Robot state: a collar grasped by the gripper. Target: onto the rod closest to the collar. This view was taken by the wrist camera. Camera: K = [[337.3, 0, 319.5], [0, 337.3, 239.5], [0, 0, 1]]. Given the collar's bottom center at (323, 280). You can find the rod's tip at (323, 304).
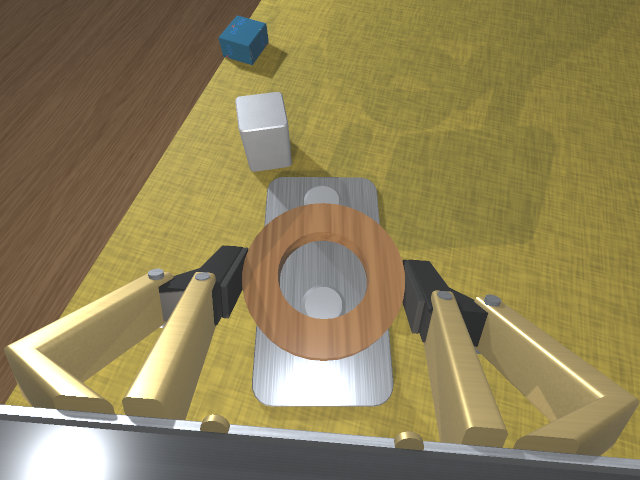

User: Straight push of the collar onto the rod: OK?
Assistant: Yes. It's lined up and straight, so push it straight on.
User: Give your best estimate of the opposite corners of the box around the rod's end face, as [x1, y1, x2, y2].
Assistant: [305, 286, 342, 323]
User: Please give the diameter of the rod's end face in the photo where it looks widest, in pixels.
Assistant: 37
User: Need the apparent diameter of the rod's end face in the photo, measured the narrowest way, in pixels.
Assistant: 36
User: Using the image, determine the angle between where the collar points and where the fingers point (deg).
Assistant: 49
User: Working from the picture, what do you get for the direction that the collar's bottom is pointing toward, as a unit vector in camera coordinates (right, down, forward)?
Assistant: [-0.02, 0.43, 0.90]
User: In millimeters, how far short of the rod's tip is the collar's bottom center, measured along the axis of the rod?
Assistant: Hard to tell from nearly end-on: roughly 34 to 53 mm. A side view would settle it.
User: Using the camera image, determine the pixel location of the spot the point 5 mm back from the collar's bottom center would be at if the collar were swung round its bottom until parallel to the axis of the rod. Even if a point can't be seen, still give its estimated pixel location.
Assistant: (323, 275)
